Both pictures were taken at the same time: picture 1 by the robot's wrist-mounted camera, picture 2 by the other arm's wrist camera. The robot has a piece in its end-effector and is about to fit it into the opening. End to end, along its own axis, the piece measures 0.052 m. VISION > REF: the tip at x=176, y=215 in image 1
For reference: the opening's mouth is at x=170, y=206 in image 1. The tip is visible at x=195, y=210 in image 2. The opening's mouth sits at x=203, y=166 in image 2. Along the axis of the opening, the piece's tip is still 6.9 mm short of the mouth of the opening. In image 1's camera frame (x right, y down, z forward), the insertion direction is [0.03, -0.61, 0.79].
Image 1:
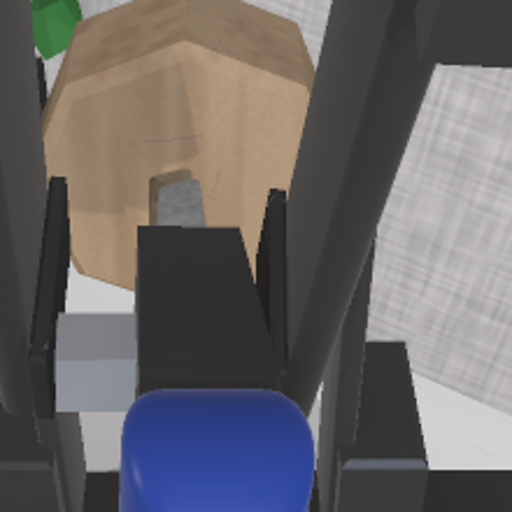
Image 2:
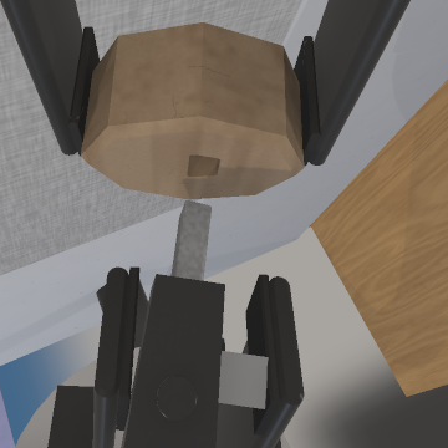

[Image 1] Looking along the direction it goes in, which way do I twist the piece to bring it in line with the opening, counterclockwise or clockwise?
Twist it 3° counterclockwise.
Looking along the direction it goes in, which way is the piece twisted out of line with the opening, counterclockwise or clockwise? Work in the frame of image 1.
It's twisted 3° clockwise out of line.
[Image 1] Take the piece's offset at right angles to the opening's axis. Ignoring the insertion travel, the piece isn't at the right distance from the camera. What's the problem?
It's too close to the camera.
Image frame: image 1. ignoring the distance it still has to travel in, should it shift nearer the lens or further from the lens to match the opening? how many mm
further from the lens, 4 mm
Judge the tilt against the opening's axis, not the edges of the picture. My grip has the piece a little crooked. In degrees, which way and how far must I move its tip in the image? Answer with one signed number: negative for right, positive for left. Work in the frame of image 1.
-5°
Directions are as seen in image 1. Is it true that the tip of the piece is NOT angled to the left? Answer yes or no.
no
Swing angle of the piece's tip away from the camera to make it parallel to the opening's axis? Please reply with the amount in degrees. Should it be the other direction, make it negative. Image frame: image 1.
0
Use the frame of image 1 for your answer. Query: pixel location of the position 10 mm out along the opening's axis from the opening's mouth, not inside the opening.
x=168, y=254
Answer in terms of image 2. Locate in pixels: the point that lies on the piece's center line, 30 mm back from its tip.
x=171, y=400
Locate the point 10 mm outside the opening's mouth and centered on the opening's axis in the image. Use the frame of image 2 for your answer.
x=201, y=222
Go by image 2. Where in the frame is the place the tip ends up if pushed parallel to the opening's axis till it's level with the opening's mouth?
x=197, y=173
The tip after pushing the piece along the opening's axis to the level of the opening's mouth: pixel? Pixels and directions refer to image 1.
x=177, y=183
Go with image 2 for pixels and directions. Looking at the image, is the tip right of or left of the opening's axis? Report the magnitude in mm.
left, 1 mm
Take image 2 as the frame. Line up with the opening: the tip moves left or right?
right
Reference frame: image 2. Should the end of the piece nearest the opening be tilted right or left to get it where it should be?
left
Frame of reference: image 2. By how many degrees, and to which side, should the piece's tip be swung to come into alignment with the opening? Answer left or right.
5 degrees, left
